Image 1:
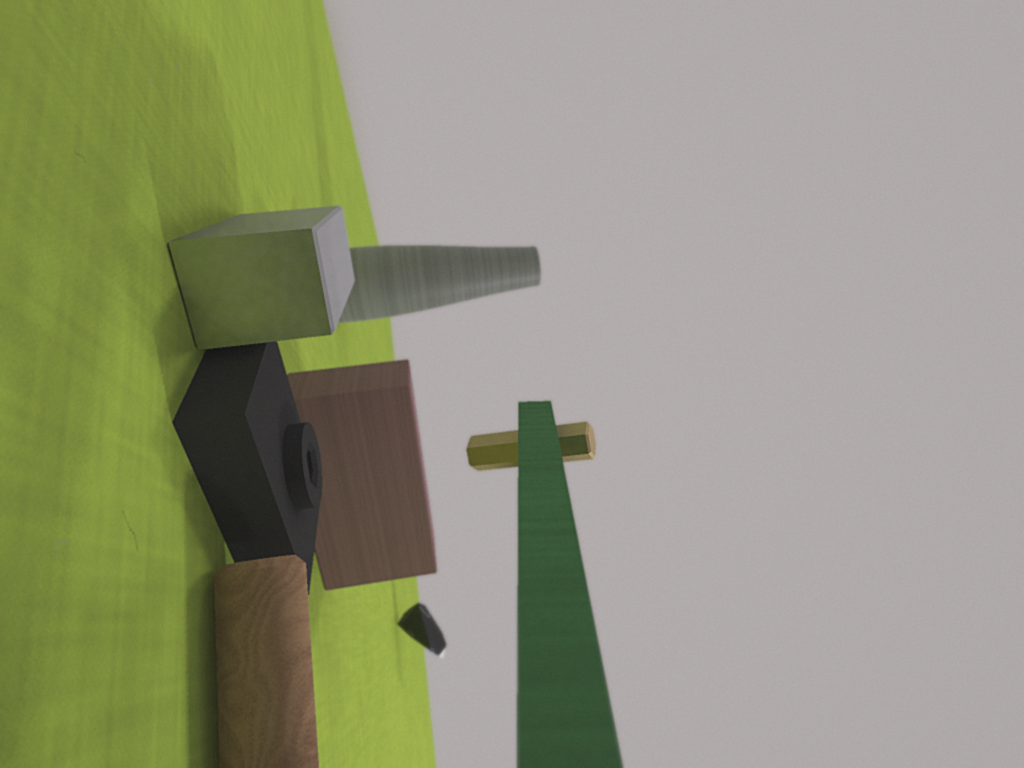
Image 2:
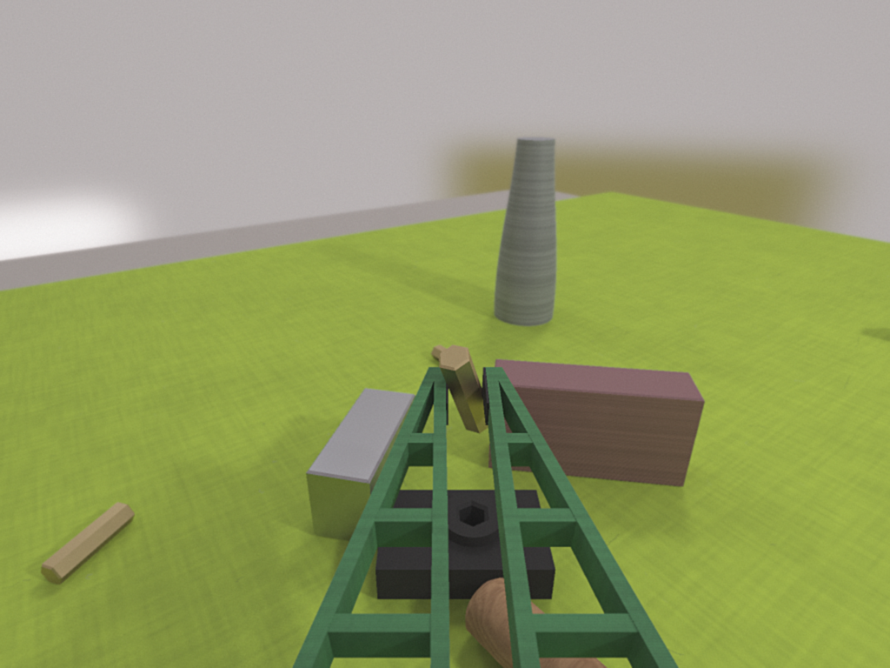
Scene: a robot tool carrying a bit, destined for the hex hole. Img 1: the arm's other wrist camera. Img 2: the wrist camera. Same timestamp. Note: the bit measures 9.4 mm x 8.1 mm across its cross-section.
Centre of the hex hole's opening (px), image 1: (312, 464)
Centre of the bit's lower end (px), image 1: (472, 453)
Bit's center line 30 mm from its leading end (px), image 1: (586, 440)
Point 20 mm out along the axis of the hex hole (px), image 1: (392, 453)
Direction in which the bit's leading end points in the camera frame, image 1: [-0.93, 0.14, 0.33]
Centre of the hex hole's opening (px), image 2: (472, 513)
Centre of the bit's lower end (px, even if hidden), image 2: (478, 421)
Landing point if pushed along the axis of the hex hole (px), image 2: (474, 520)
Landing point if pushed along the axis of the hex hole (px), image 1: (311, 475)

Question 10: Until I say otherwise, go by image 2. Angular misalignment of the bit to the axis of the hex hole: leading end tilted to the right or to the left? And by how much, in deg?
Right, 14°

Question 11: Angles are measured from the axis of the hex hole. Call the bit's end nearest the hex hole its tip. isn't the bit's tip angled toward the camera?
no

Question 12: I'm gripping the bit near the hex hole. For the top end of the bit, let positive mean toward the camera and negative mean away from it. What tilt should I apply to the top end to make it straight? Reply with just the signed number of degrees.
-22

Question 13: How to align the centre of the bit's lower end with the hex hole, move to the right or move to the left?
Left

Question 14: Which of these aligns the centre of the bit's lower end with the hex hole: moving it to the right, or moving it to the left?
Left

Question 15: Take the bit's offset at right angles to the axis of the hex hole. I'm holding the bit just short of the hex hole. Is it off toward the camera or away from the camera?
It's off toward the camera.

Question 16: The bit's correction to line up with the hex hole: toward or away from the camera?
Away

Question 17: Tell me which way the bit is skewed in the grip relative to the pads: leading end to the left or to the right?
Right

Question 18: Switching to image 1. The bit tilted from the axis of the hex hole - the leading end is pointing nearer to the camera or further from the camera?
Further

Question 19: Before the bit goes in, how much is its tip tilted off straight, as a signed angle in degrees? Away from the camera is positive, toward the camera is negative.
+26°

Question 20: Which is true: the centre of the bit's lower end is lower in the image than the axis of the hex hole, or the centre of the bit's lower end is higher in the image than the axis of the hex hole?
Lower
